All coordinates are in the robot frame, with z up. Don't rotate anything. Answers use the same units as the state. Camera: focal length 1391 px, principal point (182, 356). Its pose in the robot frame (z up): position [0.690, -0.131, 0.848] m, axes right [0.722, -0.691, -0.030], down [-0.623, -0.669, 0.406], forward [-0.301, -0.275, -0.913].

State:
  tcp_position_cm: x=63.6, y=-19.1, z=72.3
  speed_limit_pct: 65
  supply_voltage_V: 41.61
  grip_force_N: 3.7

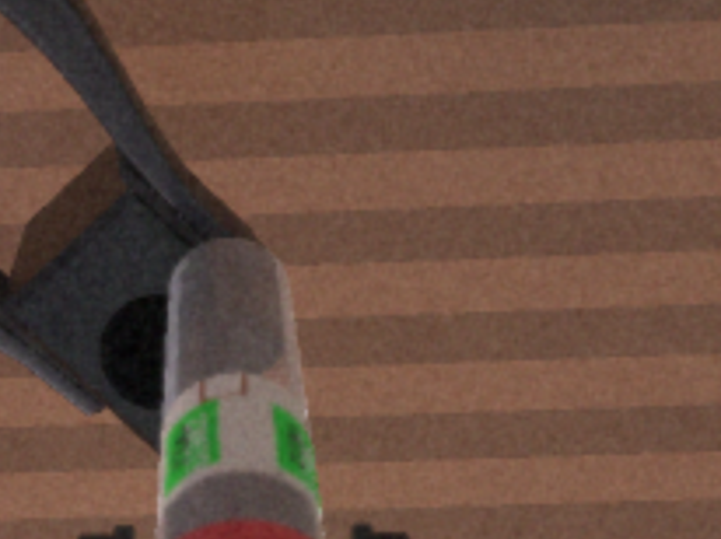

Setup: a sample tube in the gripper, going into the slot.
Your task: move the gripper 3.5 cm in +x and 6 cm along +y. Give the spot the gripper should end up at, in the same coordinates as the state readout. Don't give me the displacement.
x=67.1, y=-13.1, z=72.3
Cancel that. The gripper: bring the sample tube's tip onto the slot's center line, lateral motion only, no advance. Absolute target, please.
x=62.0, y=-19.3, z=72.3
